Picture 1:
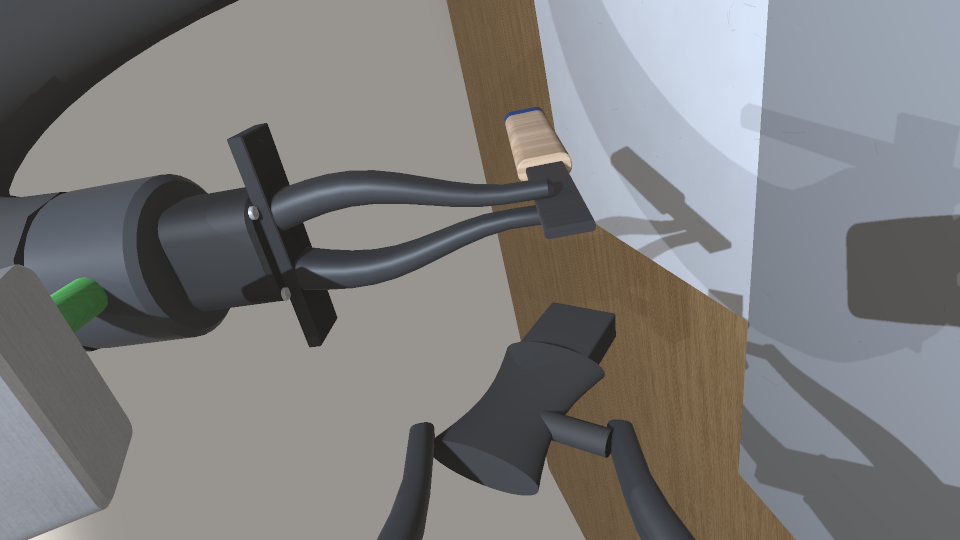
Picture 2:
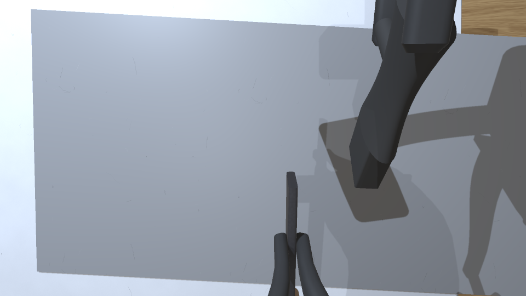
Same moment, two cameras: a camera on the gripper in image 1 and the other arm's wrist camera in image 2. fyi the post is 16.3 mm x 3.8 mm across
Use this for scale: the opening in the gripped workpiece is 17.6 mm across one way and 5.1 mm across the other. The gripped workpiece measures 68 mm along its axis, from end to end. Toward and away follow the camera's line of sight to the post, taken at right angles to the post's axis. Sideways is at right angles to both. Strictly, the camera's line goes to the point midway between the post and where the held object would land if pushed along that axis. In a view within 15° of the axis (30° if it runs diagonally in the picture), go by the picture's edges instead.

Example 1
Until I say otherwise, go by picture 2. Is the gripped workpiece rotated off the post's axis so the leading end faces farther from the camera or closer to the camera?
farther

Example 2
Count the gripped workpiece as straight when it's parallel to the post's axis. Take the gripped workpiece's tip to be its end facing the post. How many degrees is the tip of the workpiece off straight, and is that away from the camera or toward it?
31°, away from the camera

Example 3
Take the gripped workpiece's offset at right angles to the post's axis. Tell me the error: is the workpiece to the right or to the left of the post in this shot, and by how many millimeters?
To the right, 29.3 millimeters

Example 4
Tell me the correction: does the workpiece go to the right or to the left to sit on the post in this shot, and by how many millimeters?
To the left, 29.3 millimeters

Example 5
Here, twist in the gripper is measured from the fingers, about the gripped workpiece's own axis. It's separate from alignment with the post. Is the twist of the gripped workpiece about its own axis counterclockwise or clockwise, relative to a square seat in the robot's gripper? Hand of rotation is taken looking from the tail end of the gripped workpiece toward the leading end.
counterclockwise

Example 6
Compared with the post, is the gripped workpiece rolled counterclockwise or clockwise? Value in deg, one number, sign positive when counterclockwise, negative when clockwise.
-4

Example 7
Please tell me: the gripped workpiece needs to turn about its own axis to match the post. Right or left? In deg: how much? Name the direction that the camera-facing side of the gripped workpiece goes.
right, 4°

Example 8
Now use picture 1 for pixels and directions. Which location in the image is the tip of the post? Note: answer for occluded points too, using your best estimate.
[570, 229]

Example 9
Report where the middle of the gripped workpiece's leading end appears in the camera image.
[583, 319]

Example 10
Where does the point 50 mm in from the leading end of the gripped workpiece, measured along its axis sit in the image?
[513, 418]

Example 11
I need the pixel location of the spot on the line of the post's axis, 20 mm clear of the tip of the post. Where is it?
[581, 256]

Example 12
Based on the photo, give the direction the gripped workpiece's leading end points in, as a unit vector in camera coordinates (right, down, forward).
[0.50, -0.46, 0.73]

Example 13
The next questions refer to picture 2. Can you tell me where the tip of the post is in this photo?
[291, 179]

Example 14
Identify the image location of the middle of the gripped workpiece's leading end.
[362, 166]

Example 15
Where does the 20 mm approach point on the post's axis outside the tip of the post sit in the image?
[292, 135]

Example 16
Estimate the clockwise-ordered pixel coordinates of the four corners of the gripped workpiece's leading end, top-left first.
[348, 146], [370, 146], [378, 189], [354, 188]

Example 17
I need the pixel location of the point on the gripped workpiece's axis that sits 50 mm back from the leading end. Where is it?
[401, 69]

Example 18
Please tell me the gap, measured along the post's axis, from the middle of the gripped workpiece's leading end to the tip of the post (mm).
5.8 mm

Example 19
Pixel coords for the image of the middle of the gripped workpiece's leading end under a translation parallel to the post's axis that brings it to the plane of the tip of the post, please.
[361, 178]

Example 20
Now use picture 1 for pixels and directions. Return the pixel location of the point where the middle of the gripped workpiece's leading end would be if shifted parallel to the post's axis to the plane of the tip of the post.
[580, 310]
